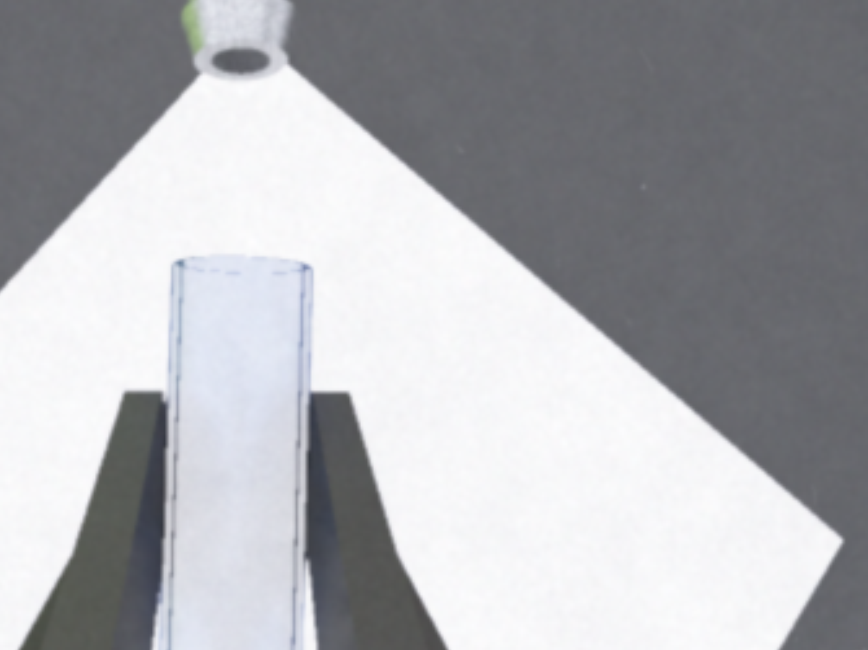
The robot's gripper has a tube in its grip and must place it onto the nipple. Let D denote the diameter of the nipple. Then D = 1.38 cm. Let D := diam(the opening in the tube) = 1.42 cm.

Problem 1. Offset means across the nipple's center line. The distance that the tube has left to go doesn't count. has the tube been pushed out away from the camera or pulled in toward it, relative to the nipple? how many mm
pushed out away from the camera, 4.8 mm

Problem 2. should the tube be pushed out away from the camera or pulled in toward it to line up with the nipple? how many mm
pulled in toward the camera, 4.8 mm

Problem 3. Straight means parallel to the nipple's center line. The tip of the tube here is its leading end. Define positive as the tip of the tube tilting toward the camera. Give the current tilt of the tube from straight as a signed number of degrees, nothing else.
10

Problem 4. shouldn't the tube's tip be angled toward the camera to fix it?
no

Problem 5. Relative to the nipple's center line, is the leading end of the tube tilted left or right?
Right

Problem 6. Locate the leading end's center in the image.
(242, 265)

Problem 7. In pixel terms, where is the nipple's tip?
(240, 61)

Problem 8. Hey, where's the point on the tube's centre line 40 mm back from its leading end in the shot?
(232, 618)

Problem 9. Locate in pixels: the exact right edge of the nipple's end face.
(287, 60)

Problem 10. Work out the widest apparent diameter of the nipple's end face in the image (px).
93 px

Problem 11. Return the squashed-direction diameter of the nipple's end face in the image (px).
42 px

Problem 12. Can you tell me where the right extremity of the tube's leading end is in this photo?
(313, 267)

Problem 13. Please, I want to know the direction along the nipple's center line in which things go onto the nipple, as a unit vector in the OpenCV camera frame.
[-0.03, -0.97, 0.24]

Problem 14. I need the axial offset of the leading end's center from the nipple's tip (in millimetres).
23.1 mm

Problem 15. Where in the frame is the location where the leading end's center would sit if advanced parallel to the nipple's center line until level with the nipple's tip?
(239, 79)
